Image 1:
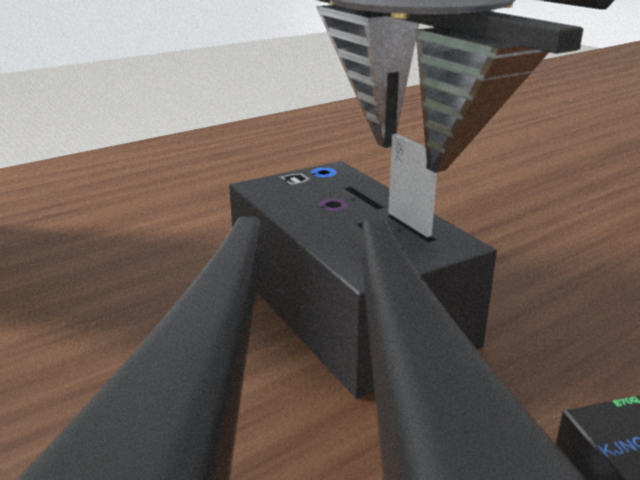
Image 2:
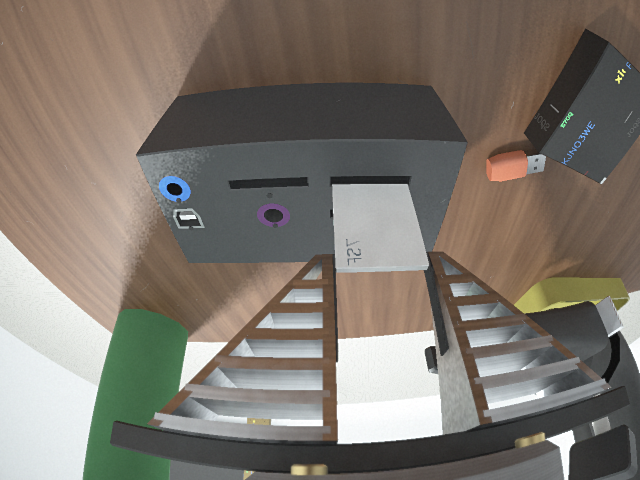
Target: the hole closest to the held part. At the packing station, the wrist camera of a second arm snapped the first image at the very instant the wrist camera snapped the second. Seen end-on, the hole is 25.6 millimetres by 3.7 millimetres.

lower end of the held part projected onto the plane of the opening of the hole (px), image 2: (369, 183)
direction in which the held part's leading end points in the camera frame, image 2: [0.00, -0.76, 0.64]
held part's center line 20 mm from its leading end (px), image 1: (412, 174)
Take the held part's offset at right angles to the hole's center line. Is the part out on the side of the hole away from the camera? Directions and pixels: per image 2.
Yes
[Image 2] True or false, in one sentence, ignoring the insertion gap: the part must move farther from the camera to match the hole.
False, it must not move farther from the camera.
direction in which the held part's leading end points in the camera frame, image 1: [0.00, 0.89, 0.46]
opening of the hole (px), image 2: (370, 181)
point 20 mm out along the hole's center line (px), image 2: (378, 227)
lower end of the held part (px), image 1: (409, 224)
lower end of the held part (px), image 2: (370, 186)
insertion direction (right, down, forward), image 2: [0.00, -0.76, 0.64]
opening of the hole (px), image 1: (411, 227)
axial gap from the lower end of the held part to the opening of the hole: 1.4 mm
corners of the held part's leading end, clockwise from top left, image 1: (388, 213), (392, 212), (431, 236), (427, 237)
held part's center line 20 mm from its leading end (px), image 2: (377, 233)
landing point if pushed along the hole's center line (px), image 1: (409, 227)
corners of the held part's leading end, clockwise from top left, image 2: (332, 184), (407, 183), (406, 188), (332, 189)
